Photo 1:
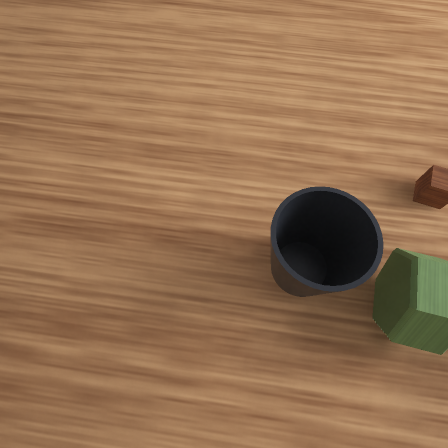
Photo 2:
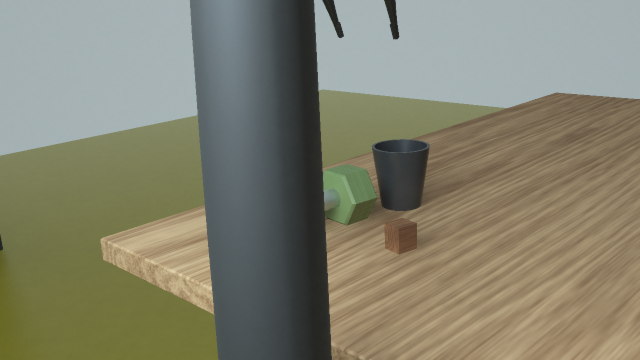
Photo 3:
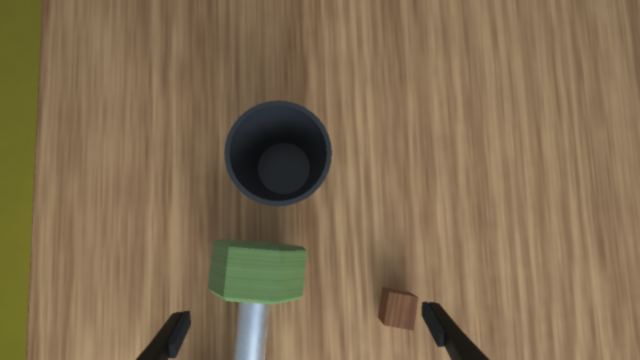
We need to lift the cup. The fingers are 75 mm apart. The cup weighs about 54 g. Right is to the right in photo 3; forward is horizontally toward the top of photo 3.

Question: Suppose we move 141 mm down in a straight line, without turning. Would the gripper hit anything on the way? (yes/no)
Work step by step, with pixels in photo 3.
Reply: Path of the gripper's tip: (307, 312) to (306, 269)
Height above the table: 221 mm to 80 mm
Nothing is in the way.
Answer: no
